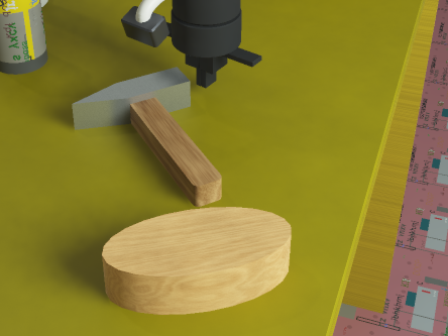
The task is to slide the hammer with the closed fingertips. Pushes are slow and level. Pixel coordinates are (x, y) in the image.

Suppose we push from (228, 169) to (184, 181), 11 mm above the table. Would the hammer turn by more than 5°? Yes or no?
Yes

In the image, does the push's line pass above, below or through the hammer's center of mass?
Below it

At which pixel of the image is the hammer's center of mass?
(143, 101)

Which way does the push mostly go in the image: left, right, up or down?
left
